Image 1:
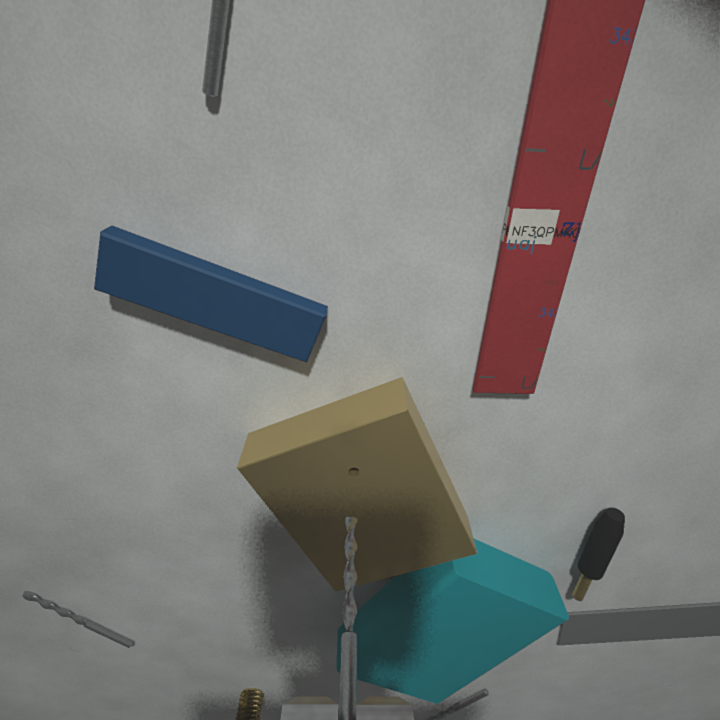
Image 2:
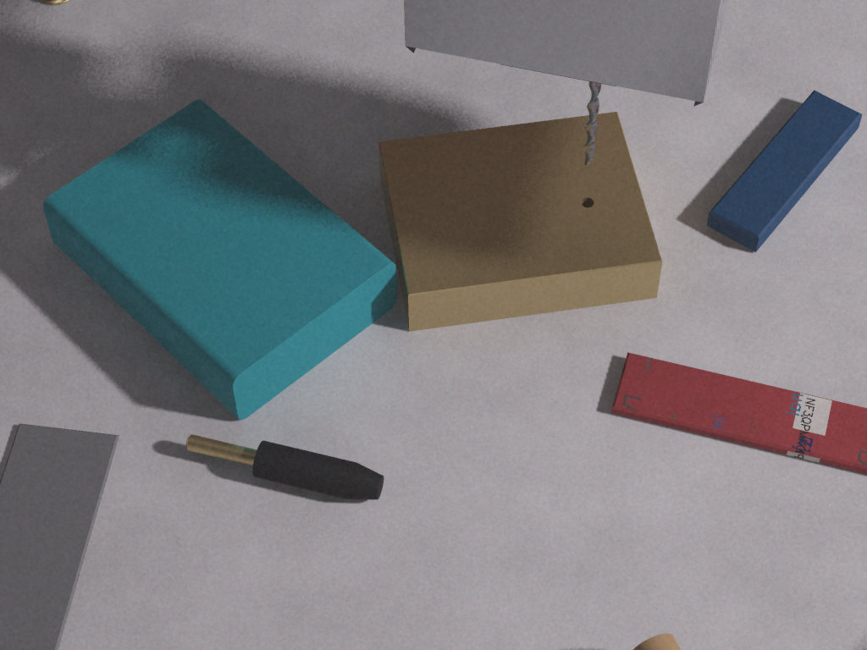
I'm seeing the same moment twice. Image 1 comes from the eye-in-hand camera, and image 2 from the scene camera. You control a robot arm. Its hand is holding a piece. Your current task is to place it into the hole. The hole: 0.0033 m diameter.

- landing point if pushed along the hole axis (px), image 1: (352, 474)
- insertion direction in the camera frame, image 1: [0.00, -0.51, 0.86]
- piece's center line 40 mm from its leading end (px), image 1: (348, 705)
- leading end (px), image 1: (351, 518)
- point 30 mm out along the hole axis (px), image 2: (595, 123)
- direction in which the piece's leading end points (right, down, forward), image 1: [0.00, -0.51, 0.86]
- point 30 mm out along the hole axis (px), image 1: (352, 569)
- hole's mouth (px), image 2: (587, 202)
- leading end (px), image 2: (587, 161)
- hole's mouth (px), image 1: (353, 472)
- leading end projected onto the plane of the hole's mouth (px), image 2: (584, 200)
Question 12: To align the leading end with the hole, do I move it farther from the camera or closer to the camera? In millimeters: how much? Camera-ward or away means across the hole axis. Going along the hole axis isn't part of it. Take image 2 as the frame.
closer, 0.6 mm
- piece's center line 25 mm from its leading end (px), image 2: (594, 91)
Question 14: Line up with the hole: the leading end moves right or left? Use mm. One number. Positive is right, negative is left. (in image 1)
0.4
